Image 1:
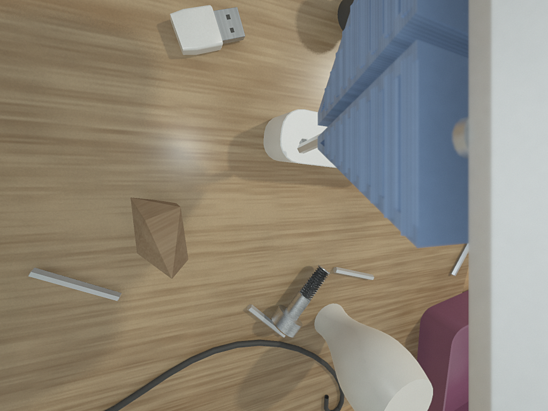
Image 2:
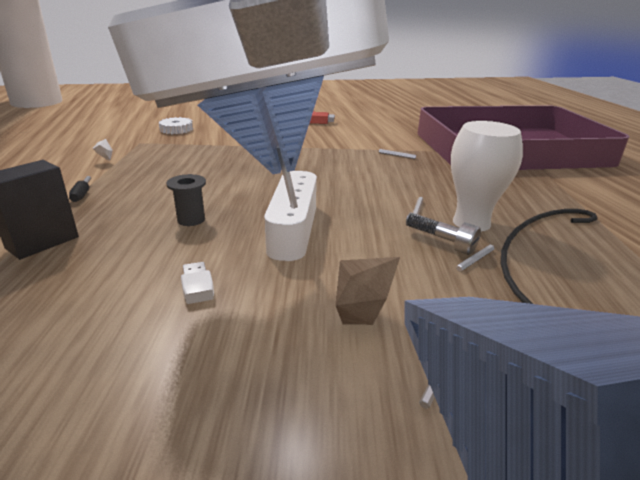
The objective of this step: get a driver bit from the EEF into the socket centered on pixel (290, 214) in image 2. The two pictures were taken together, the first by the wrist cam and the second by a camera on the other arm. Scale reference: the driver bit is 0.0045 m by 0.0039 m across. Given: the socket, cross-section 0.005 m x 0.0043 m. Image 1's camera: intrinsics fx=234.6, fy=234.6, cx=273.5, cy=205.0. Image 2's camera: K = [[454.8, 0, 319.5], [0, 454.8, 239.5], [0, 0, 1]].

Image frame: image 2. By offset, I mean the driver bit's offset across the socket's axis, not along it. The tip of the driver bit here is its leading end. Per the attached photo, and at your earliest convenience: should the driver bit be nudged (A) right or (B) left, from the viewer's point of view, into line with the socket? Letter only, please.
B
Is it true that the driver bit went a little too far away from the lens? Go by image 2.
No
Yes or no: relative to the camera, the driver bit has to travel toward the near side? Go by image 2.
No
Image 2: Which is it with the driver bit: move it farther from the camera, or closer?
Move it farther from the camera, 5 mm.
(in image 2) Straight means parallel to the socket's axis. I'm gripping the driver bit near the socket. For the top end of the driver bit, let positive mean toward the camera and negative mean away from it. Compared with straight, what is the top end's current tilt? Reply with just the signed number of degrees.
-2
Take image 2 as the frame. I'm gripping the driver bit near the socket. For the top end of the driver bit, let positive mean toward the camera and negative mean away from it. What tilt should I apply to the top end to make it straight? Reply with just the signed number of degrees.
2
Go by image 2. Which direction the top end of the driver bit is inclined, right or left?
It is inclined to the left.
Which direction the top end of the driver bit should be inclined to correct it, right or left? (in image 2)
It should be inclined to the right.
